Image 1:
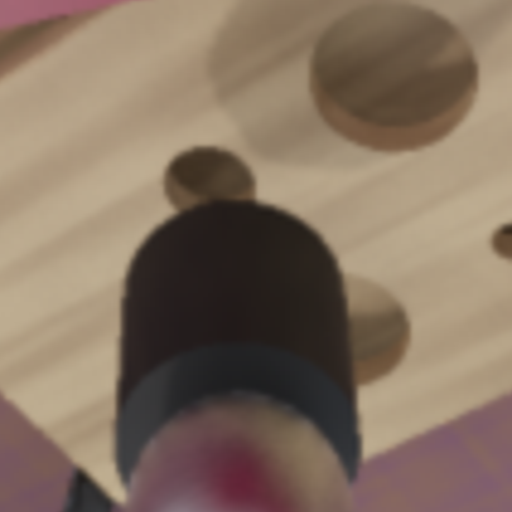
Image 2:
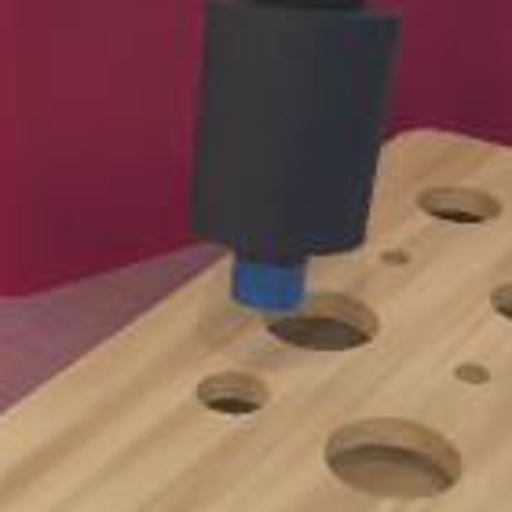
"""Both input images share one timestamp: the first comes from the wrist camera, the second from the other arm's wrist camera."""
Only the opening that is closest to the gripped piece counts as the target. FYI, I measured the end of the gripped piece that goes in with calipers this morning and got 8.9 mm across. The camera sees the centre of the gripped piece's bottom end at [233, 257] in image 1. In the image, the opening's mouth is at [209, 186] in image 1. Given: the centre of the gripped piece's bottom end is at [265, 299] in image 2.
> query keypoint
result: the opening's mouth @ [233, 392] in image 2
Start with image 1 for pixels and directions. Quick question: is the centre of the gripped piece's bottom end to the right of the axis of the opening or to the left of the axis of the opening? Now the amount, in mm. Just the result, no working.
Right, 3 mm
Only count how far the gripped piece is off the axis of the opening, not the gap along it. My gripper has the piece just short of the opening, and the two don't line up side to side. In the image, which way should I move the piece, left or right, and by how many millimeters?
Left, 3 mm
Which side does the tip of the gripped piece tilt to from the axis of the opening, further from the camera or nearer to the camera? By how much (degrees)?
Further, 11°
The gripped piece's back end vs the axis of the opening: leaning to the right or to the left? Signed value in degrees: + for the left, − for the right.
-5
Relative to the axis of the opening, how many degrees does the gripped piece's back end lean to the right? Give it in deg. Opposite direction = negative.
5
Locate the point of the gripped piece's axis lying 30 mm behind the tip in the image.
[237, 438]
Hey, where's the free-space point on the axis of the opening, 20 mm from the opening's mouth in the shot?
[187, 320]
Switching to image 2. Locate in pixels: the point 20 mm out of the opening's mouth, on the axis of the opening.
[246, 245]
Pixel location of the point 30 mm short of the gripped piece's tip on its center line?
[301, 24]
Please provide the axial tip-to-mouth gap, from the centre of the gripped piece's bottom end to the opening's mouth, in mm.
12 mm
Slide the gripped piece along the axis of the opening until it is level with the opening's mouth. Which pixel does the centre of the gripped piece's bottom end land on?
[256, 383]
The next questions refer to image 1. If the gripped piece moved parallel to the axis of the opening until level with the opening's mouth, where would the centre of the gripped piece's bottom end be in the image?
[244, 179]
